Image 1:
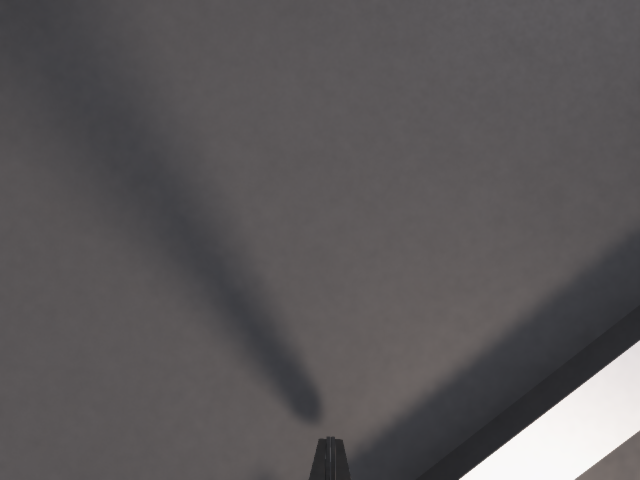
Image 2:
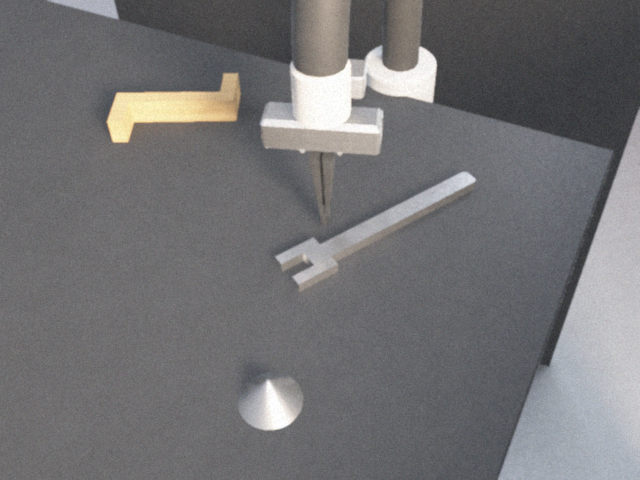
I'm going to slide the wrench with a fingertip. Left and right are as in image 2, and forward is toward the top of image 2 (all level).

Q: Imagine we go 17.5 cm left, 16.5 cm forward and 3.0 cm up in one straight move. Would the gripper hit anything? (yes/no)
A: no
